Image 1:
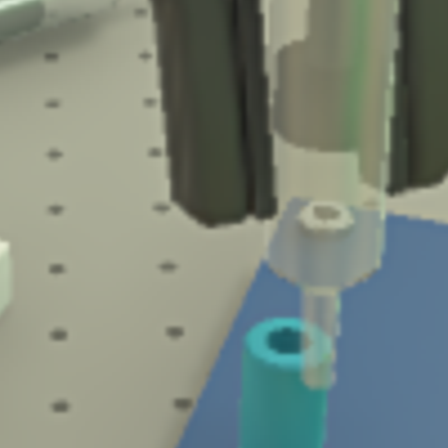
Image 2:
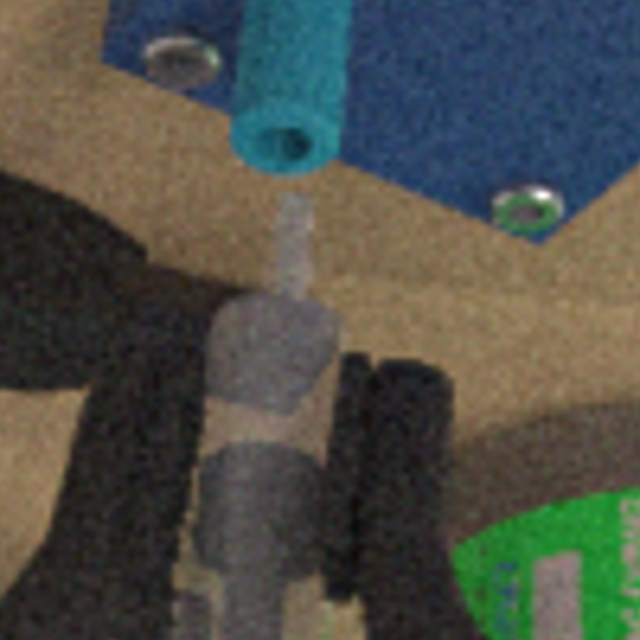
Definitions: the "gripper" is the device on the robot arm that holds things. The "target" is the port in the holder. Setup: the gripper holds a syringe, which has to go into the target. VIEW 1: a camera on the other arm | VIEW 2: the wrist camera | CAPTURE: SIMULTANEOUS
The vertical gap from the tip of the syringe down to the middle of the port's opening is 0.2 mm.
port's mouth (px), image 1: (287, 341)
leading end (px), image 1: (317, 379)
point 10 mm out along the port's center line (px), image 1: (293, 253)
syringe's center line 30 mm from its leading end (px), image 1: (330, 77)
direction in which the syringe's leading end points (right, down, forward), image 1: [0.00, 0.78, 0.63]
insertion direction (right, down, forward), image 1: [-0.03, 0.74, 0.67]
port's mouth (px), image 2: (283, 145)
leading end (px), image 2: (295, 202)
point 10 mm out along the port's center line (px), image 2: (272, 251)
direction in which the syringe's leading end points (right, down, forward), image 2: [-0.01, -0.81, 0.58]
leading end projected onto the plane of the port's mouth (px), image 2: (295, 200)
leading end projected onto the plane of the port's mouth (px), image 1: (317, 382)
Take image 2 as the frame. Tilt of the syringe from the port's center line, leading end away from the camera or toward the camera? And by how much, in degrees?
away, 4°
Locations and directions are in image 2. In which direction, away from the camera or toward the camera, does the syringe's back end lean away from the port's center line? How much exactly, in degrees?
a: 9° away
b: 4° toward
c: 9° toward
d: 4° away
b
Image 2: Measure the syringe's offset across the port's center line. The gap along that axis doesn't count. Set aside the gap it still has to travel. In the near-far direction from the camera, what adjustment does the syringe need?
Move it nearer the camera.
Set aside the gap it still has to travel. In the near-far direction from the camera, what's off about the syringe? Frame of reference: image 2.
It's too far from the camera.
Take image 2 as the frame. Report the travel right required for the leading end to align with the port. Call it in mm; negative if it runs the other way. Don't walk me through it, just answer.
-1.4
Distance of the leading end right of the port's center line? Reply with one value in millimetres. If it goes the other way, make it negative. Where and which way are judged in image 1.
3.1
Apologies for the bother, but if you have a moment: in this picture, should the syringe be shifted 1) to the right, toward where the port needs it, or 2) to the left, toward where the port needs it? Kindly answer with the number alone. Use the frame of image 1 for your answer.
2
